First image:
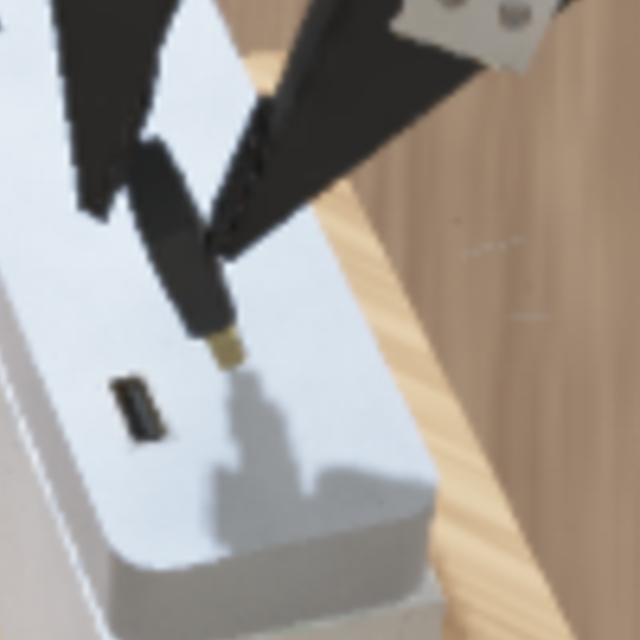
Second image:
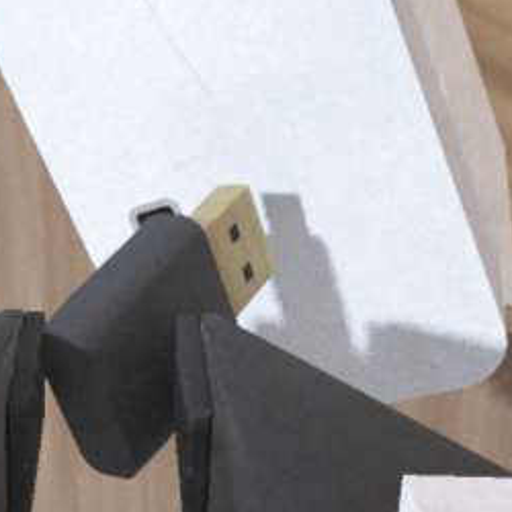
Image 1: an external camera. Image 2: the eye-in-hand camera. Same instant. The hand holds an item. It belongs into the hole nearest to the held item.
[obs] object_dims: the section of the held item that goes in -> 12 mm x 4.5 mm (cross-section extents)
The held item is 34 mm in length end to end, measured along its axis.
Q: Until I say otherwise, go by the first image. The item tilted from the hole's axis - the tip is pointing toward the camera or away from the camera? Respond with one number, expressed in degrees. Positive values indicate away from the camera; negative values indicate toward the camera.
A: 9
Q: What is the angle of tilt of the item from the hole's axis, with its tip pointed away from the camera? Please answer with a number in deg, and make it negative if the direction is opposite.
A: 9
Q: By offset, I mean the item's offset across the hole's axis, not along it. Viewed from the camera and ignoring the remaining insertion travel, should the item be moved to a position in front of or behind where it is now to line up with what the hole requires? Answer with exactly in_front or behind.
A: in_front
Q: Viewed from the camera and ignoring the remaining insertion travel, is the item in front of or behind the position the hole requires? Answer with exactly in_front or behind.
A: behind
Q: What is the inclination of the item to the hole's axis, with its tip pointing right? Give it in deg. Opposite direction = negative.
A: 19
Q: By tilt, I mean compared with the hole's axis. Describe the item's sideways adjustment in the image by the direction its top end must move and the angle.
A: Right, 19°
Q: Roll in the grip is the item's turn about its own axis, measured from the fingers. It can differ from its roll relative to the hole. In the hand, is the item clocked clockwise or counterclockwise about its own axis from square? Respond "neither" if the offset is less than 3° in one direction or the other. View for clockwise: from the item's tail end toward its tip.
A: Counterclockwise
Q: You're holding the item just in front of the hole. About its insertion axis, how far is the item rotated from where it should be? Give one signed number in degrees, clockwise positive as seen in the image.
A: +5°
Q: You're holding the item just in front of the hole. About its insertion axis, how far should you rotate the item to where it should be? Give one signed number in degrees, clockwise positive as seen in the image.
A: -5°
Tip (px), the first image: [225, 335]
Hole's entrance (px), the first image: [137, 409]
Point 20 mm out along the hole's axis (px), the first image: [143, 308]
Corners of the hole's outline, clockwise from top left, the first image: [106, 380], [142, 373], [169, 437], [133, 445]
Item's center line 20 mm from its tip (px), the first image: [183, 251]
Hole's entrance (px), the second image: [171, 251]
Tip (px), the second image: [248, 227]
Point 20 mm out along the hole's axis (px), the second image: [133, 331]
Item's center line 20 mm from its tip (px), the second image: [160, 324]
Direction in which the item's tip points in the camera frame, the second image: [0.56, -0.52, 0.64]
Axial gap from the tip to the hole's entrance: 7.5 mm
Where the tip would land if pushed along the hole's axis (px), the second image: [258, 200]
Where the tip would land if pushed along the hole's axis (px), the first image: [222, 372]
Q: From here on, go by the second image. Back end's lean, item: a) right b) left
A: b
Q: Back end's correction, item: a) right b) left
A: a
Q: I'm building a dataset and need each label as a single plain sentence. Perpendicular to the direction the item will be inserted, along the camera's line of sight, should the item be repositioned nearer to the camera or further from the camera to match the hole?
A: It should be repositioned further from the camera.
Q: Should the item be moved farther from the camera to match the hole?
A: Yes
